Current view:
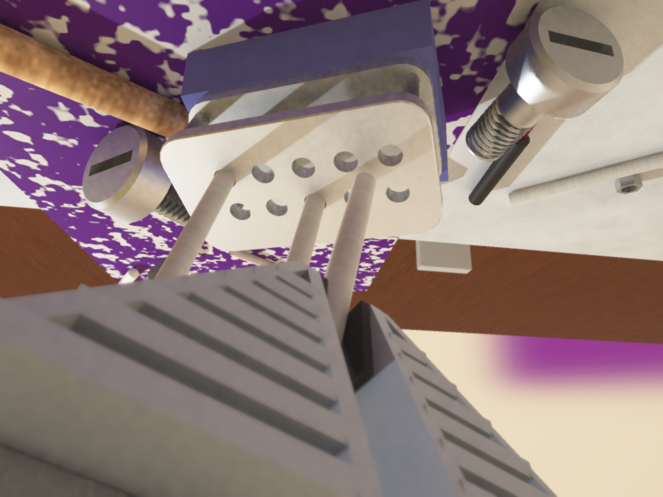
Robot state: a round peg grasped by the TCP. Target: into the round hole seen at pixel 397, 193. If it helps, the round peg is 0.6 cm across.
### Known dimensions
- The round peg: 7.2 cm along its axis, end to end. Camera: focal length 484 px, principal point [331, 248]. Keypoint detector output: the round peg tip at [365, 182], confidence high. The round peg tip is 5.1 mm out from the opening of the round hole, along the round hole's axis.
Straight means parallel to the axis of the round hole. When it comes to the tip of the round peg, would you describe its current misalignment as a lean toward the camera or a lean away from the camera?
Away
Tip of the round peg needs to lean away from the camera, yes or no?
No
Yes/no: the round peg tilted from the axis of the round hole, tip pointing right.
Yes
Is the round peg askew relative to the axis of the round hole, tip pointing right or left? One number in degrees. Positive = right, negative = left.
1.6
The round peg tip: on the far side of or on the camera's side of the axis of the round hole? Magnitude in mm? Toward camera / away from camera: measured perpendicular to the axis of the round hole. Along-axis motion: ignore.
6 mm to the camera's side
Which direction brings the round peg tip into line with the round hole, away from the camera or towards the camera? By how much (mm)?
6 mm away
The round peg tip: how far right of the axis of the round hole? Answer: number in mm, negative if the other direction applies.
-9
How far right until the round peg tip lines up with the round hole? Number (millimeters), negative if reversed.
9
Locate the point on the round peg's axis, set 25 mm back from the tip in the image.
[352, 231]
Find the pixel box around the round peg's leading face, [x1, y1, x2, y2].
[353, 172, 376, 192]
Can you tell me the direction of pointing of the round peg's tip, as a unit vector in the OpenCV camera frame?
[0.17, -0.55, 0.82]
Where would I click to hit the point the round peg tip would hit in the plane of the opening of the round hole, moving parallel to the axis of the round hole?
[366, 171]
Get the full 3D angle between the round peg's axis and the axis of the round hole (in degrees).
9.1
